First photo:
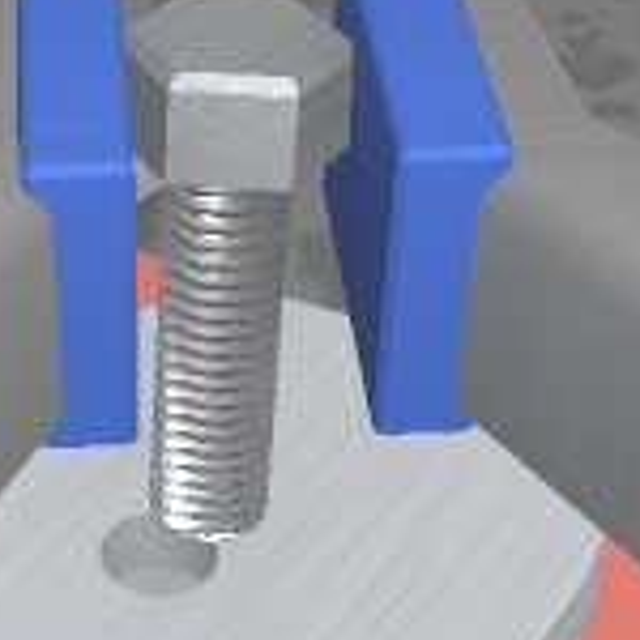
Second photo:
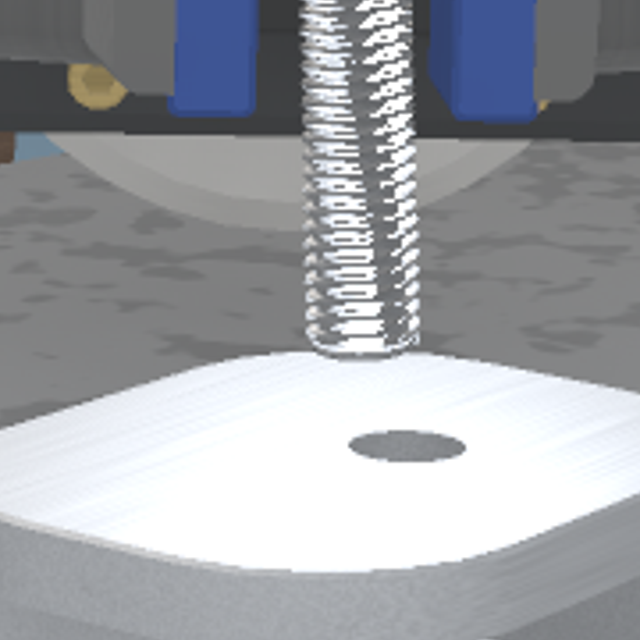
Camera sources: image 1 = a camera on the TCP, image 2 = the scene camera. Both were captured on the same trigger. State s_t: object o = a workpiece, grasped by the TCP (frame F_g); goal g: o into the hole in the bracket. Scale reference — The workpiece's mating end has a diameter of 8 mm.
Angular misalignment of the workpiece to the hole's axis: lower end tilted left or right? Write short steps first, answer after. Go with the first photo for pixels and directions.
Lower end at (207, 506)
30 mm back along its center line: (232, 109)
If it were straight, that would be at (211, 129)
The difference has a component of 22.0 px right
At about 17.2 px/mm, that's 22.0 / 17.2 = 1.3 mm
Its tail end leans asin(1.3 / 30) = 2° that way, so its lower end points left
So: Left

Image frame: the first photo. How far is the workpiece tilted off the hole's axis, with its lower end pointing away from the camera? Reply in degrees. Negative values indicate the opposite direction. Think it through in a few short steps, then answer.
If it were straight, the workpiece would be seen about 46° from end-on
It's seen about 51° from end-on
Its tail end leans 51 - 46 = 5° away from the camera, so its lower end points toward the camera
So: -5

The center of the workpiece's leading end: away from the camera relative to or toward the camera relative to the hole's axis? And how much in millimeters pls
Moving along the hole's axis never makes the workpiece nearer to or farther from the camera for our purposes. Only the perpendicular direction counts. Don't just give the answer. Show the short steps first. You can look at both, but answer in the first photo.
The first photo: lower end at (207, 506), hole at (159, 553)
The second photo: lower end at (362, 344), hole at (407, 446)
Let g be the gap along the axis, d the offset away from the first photo's camera, and s the offset to the right in the first photo
s ≈ 3.3 mm
In the first photo it looks 3.1 mm out along the axis: 0.7 g + 0.71 d - 0.01 s = 3.1
In the second photo it looks 7.0 mm out along the axis: 0.96 g - 0.27 d = 7.0
Solving: g = 6.7 mm, d = -2.2 mm
So: 2.2 mm toward

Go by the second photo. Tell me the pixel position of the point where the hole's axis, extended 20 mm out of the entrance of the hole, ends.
(415, 166)

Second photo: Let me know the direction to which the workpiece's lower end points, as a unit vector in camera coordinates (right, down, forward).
[0.01, 0.96, 0.27]

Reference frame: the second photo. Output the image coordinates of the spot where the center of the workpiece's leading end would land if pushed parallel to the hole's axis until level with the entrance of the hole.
(360, 436)

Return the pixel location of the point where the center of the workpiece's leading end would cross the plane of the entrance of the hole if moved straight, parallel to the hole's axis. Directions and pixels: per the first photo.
(207, 576)

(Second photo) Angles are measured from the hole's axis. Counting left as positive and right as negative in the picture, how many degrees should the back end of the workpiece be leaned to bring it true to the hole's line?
-2°

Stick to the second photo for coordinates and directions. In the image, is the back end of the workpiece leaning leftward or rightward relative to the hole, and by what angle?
Leftward, 2°
